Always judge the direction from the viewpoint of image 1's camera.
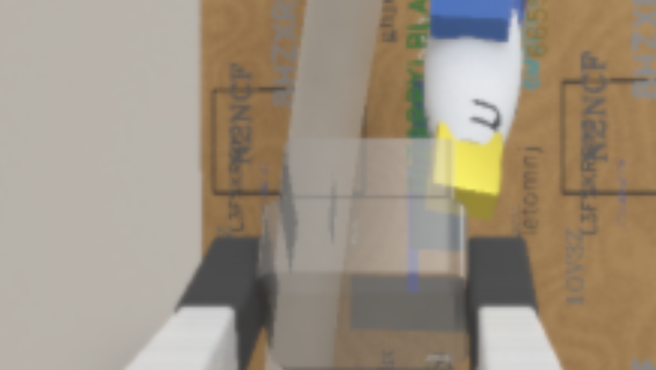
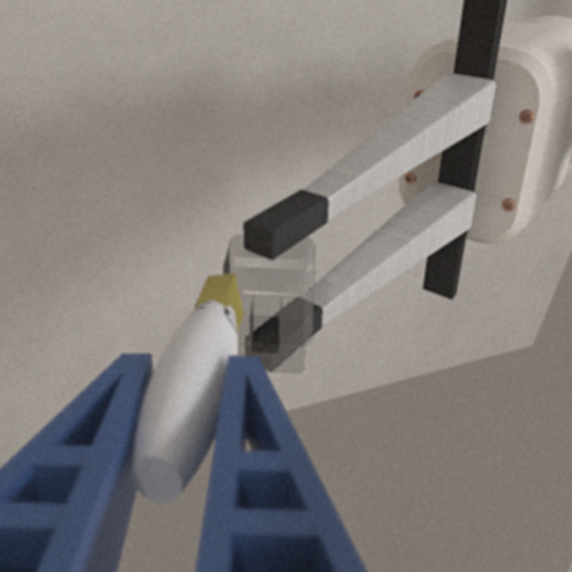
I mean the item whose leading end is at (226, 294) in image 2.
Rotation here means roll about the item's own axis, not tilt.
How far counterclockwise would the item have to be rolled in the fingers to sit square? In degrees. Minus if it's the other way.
10
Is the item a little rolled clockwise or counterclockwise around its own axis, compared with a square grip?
clockwise
